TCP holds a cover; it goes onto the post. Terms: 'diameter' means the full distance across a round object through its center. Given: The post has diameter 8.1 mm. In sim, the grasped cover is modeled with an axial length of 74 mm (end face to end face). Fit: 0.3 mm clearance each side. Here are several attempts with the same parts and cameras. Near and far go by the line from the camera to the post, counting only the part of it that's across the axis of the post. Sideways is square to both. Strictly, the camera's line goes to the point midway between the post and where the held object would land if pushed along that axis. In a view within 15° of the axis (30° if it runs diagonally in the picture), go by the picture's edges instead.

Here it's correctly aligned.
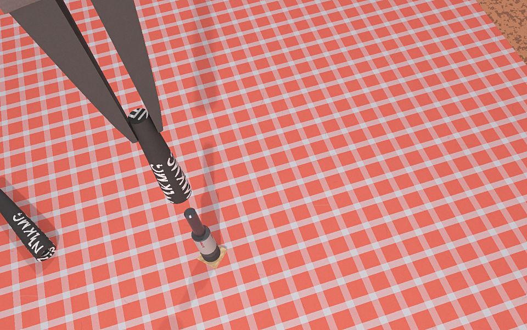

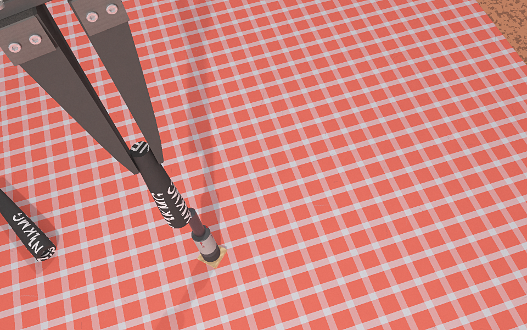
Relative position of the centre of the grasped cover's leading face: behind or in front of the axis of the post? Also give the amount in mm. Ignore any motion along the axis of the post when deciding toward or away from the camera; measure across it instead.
in front, 3.1 mm
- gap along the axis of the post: 4.4 mm

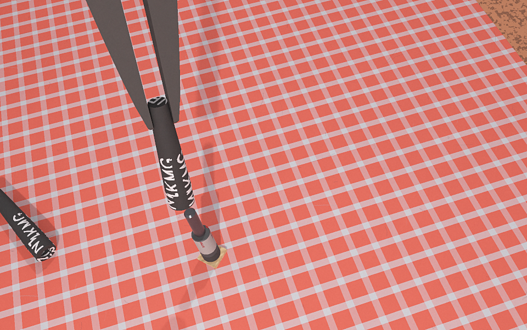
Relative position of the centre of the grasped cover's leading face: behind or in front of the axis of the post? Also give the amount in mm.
in front, 3.9 mm
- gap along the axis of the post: 19.2 mm

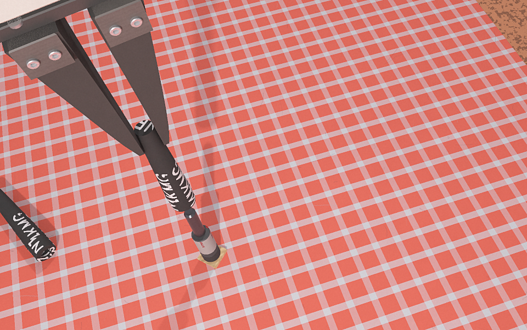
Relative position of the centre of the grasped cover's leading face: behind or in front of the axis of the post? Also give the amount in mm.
0.0 mm
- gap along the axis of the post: 13.9 mm

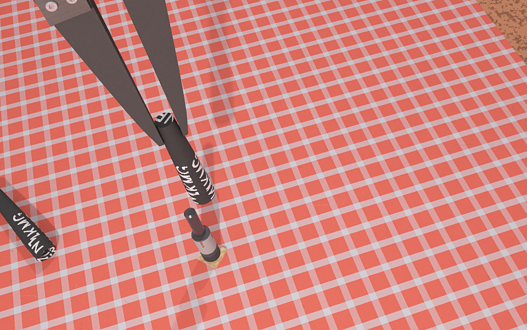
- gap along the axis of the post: 10.7 mm
